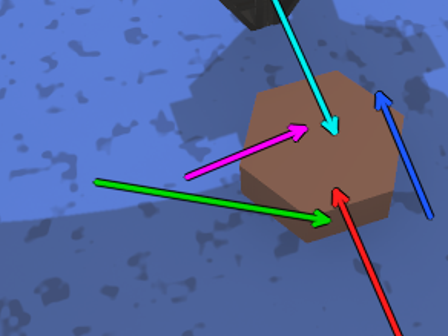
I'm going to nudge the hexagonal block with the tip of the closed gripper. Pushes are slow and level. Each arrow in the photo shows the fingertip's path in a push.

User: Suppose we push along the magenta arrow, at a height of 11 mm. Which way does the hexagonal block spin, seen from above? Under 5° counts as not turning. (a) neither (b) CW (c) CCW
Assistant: b
